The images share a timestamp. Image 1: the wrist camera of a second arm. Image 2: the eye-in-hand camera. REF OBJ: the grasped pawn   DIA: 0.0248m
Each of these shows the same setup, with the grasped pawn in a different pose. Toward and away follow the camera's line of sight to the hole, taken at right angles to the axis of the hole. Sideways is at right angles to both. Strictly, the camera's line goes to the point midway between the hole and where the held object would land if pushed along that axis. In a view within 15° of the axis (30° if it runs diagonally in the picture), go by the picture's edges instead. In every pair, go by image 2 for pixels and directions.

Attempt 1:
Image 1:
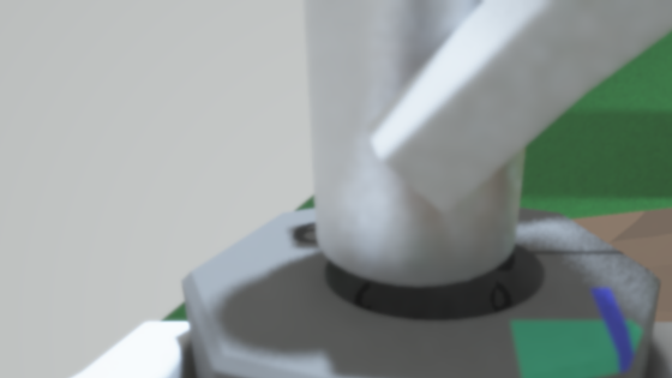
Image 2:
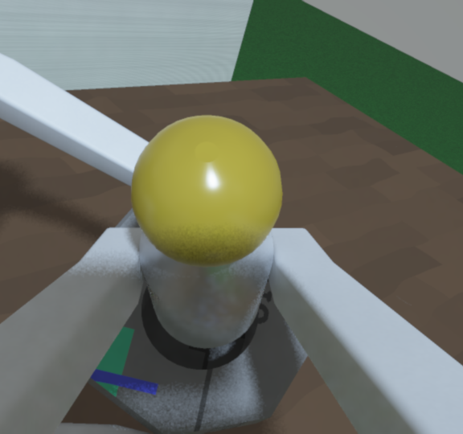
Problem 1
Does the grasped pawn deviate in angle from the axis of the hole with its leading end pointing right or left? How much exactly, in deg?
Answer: right, 6°
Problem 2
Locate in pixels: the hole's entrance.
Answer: x=200, y=309
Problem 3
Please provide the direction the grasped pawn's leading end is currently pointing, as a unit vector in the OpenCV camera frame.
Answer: [-0.02, 0.43, 0.90]

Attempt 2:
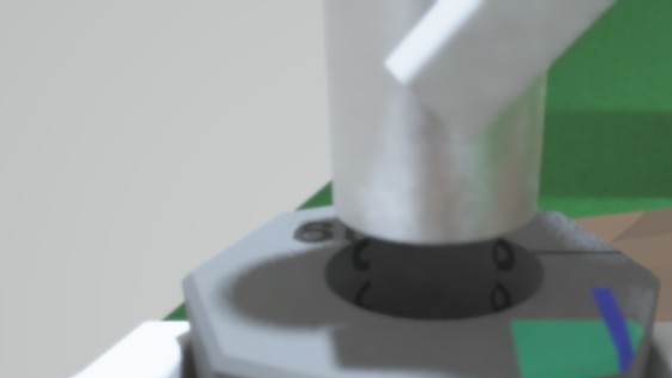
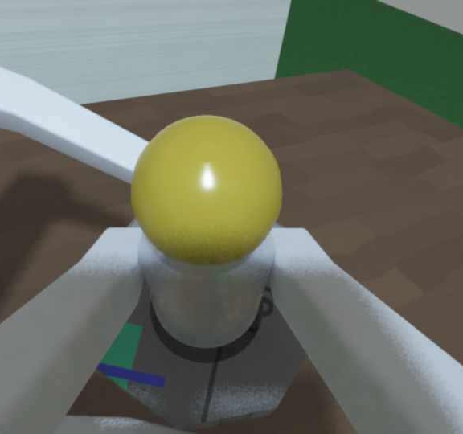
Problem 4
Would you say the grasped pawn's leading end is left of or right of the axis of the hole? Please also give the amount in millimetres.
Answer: 0 mm
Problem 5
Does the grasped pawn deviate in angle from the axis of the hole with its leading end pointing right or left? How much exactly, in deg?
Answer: 0°
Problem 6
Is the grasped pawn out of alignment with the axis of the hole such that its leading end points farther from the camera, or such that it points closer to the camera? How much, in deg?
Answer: 0°
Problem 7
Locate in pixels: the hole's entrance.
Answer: x=206, y=305
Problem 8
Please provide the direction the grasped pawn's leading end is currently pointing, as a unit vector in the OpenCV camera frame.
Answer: [-0.02, 0.43, 0.90]
